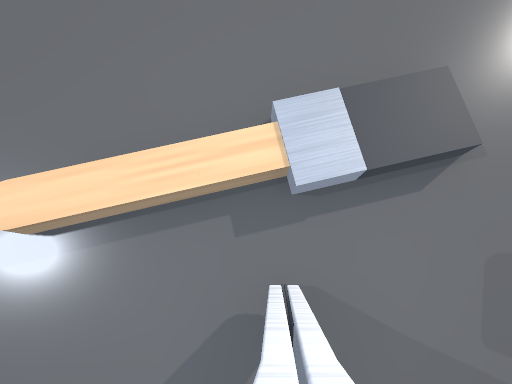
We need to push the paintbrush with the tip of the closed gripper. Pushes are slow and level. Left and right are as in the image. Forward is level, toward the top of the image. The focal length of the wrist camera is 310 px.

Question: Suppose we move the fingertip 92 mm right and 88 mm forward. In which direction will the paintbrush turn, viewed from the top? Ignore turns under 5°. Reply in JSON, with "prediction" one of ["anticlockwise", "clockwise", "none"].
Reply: {"prediction": "anticlockwise"}

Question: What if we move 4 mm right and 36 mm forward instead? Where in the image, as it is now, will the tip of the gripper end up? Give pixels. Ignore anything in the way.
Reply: (292, 197)

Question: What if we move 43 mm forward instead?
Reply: (280, 181)

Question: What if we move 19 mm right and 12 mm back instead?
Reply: (340, 338)
